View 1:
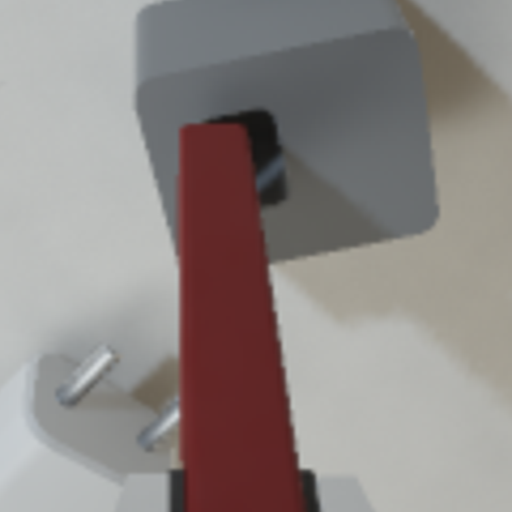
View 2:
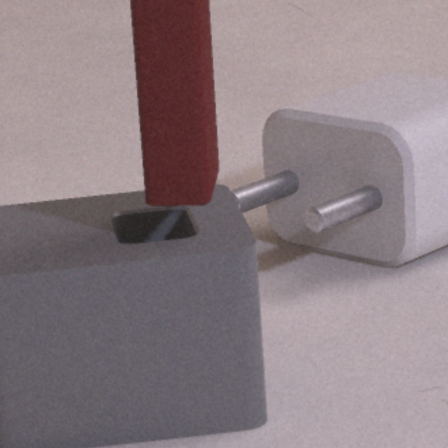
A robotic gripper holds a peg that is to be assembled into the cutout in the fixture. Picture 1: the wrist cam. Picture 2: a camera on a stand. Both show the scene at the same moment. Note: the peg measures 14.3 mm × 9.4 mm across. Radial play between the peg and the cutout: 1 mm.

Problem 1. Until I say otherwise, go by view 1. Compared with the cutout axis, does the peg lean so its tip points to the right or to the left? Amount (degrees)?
0°
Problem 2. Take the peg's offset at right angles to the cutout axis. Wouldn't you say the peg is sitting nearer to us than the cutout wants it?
Yes
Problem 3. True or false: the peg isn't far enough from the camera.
True
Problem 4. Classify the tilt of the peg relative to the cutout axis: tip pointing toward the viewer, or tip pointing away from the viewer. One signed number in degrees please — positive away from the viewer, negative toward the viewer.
7
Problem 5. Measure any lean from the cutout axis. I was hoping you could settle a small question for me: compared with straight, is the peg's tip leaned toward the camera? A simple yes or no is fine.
No
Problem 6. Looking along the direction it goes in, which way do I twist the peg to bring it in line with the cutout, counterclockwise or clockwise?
Twist it 14° counterclockwise.
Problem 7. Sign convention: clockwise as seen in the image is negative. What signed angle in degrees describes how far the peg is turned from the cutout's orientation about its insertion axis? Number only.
-14
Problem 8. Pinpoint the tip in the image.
[211, 170]
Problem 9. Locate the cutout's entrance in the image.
[244, 164]
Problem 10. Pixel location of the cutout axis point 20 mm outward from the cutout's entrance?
[256, 240]
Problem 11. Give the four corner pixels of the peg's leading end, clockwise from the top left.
[179, 122], [247, 124], [243, 217], [177, 215]
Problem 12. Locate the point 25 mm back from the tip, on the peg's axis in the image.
[218, 255]
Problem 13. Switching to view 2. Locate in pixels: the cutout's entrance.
[153, 224]
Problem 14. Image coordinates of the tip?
[183, 187]
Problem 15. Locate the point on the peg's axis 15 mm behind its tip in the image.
[176, 89]
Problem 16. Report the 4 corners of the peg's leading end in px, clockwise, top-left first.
[157, 168], [220, 167], [210, 206], [144, 207]
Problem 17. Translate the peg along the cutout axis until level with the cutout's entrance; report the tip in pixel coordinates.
[186, 228]
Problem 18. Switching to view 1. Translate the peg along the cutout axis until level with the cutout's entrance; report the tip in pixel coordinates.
[209, 149]
